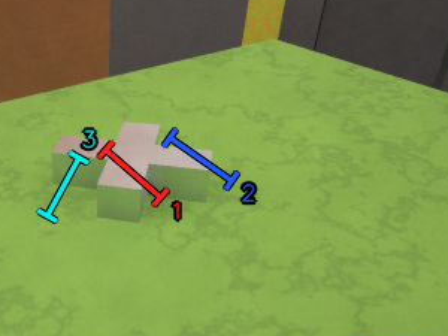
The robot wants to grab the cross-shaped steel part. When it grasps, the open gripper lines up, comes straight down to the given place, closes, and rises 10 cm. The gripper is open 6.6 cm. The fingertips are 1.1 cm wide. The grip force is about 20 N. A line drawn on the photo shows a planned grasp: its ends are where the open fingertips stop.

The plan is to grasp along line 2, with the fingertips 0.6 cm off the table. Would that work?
No
